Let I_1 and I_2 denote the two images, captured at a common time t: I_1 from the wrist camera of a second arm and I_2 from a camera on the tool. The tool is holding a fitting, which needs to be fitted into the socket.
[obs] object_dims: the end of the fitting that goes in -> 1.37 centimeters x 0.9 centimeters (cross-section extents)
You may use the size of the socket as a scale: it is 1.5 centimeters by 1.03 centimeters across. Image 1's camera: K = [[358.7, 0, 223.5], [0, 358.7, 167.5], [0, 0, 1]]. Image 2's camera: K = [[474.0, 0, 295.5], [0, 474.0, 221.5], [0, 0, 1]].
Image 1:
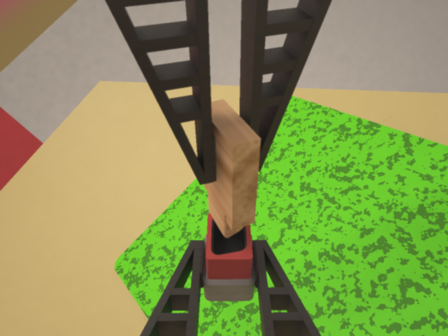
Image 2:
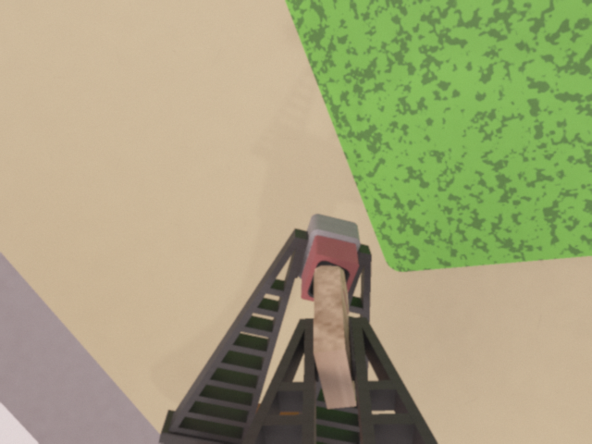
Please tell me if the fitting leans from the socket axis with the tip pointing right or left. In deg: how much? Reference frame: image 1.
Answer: 0°
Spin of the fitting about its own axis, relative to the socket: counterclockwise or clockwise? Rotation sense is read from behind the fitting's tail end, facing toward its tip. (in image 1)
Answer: counterclockwise
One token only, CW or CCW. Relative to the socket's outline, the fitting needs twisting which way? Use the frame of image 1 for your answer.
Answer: CW
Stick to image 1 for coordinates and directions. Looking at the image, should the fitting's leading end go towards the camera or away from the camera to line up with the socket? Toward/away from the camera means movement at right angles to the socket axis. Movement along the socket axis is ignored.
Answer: towards
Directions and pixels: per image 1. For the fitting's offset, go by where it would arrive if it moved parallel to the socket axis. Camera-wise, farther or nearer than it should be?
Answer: Farther
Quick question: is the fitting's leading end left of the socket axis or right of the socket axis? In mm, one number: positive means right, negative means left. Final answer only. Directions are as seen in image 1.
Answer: 0
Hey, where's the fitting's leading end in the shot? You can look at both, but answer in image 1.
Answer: (228, 224)
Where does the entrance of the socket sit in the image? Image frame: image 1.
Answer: (228, 234)
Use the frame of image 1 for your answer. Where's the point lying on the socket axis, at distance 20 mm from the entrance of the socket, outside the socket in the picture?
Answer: (228, 191)
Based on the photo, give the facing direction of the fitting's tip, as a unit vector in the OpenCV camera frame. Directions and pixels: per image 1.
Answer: [0.01, 0.75, 0.66]
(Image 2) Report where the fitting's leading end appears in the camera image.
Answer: (331, 276)
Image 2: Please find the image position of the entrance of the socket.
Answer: (329, 281)
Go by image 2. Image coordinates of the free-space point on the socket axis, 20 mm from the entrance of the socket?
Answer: (330, 324)
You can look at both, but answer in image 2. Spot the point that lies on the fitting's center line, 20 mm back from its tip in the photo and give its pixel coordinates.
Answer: (333, 320)
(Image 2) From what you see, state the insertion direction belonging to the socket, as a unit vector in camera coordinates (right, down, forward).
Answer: [0.03, -0.53, 0.85]
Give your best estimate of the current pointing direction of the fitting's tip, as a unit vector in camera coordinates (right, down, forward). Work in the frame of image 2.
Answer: [0.04, -0.53, 0.85]
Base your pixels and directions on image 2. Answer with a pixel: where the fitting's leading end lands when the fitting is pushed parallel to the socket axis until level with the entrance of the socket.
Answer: (331, 274)
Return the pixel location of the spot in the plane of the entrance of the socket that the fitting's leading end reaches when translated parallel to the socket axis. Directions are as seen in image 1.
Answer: (228, 227)
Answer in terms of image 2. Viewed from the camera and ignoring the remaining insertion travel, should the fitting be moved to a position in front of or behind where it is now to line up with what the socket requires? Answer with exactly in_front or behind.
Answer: behind
